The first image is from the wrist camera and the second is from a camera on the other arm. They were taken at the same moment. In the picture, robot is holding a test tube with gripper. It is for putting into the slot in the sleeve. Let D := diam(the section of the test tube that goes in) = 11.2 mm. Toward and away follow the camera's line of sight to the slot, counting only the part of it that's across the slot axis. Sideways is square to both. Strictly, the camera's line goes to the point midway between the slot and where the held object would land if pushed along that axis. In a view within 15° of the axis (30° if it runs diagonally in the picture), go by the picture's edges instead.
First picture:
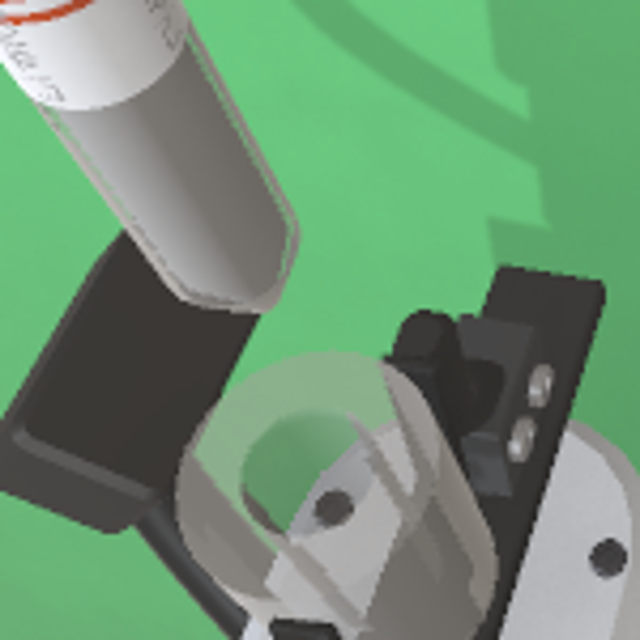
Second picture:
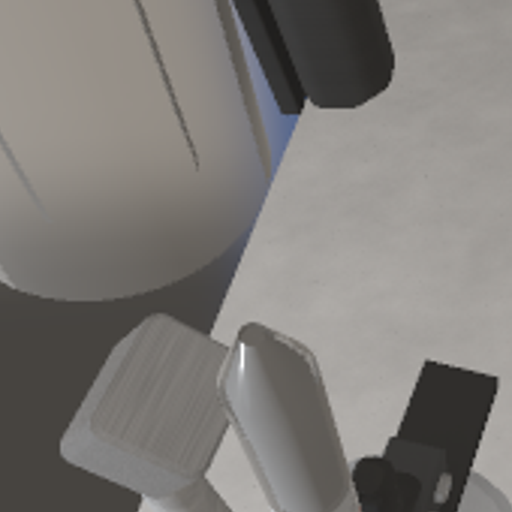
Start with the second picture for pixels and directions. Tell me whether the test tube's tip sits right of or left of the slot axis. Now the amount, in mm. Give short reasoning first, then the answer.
Tip at (251,333), slot at (117,176)
Gap along the axis ≈ 26.4 mm
Pushed straight in, it lands at (193,179)
Its miss has a component of 69.1 px right
Scale that way ≈ 12.57 px/mm
Offset = 69.1 / 12.57 = 5.5 mm
=> right, 5.5 mm
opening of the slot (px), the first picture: (308,469)
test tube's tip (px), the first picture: (263,298)
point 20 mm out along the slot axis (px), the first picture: (252,392)
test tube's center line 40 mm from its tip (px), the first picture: (100,40)
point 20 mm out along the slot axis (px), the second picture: (175,300)
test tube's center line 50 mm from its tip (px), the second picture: (318,510)
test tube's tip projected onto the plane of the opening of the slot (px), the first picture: (334,411)
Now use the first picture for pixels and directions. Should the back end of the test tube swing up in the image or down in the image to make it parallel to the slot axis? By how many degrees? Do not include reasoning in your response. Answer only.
0°
